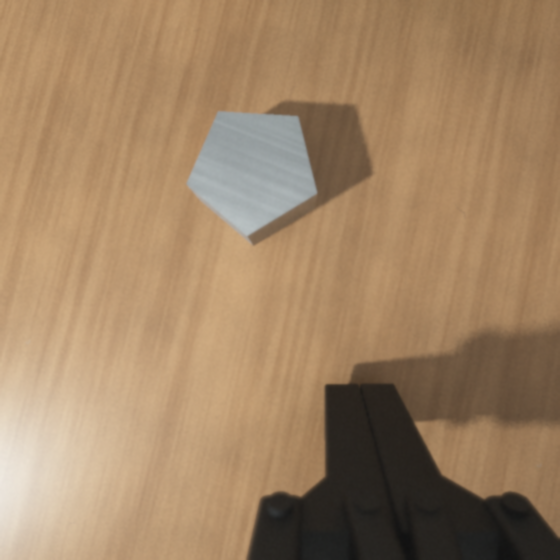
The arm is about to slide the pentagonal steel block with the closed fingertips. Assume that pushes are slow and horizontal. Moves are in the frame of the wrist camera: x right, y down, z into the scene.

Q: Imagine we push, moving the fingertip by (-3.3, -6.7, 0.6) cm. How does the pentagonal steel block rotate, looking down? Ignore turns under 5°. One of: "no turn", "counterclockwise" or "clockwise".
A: clockwise

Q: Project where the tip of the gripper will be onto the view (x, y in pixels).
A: (243, 174)

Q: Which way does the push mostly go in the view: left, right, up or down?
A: up

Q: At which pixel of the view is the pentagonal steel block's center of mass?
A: (256, 177)
